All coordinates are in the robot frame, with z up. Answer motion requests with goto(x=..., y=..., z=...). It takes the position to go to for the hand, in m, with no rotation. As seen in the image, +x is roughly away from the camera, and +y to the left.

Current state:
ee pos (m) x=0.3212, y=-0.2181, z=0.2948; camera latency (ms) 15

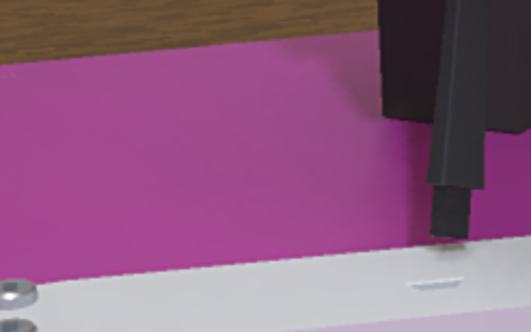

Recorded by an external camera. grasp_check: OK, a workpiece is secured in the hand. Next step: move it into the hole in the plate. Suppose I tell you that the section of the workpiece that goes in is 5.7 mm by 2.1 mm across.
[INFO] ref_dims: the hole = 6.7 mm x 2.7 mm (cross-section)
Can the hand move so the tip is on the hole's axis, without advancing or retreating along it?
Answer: goto(x=0.3125, y=-0.2160, z=0.2948)

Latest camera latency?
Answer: 15 ms

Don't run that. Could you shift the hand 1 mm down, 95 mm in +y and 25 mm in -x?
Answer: goto(x=0.2962, y=-0.1231, z=0.2938)
